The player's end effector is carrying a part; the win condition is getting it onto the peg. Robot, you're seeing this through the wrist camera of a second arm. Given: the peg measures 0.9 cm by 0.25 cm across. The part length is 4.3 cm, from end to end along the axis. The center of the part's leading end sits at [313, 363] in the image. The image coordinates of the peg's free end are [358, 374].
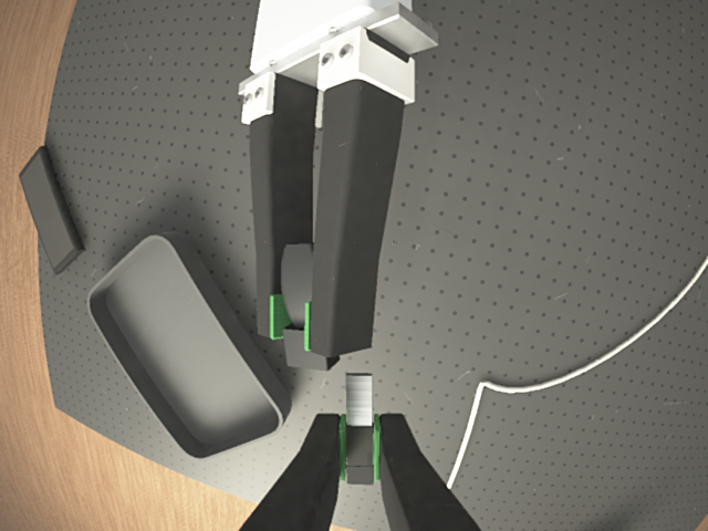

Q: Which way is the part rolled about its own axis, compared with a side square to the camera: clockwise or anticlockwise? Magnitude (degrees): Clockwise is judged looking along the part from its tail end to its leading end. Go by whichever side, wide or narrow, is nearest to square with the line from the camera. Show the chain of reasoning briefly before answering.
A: Across its leading end, its midline runs from [293, 360] to [334, 365]
Square to the camera, that would run from [290, 365] to [337, 360]
So it's rolled about 31° clockwise
So: Clockwise, 31 degrees
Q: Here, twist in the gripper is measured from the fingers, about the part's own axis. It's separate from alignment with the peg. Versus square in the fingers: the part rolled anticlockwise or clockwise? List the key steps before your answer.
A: Across its leading end, its midline runs from [293, 360] to [334, 365]
Square in the fingers, that would run from [299, 358] to [329, 368]
So it's rolled about 21° anticlockwise
So: Anticlockwise
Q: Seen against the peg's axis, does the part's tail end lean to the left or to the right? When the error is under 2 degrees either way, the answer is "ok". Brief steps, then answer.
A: Leading end at [313, 363]
30 mm back along its center line: [304, 281]
If it were straight, that would be at [309, 281]
The difference has a component of 5.1 px to the left
At about 2.93 px/mm, that's 5.1 / 2.93 = 1.7 mm
Its tail end leans asin(1.7 / 30) = 3° that way, so its leading end points to the right
So: Left
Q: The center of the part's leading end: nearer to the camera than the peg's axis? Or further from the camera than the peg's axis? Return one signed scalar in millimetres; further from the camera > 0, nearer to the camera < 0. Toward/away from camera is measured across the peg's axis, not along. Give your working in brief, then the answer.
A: Leading end at [313, 363], peg at [358, 374]
Gap along the axis ≈ 1.8 mm
Pushed straight on, it lands at [313, 367]
Its miss has a component of 8.0 px further from the camera
Scale that way ≈ 1.18 px/mm
Offset = 8.0 / 1.18 = 6.8 mm
So: 6.8
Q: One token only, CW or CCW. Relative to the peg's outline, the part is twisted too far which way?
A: CW
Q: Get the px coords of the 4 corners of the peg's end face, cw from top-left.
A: [346, 372], [372, 373], [371, 376], [345, 375]
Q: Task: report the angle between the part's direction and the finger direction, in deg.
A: 9 degrees
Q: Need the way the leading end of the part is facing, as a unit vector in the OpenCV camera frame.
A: [0.07, 0.99, 0.15]
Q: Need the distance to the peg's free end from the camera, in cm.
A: 13.4 cm
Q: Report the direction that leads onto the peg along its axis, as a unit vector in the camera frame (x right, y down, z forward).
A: [0.01, 0.99, 0.16]
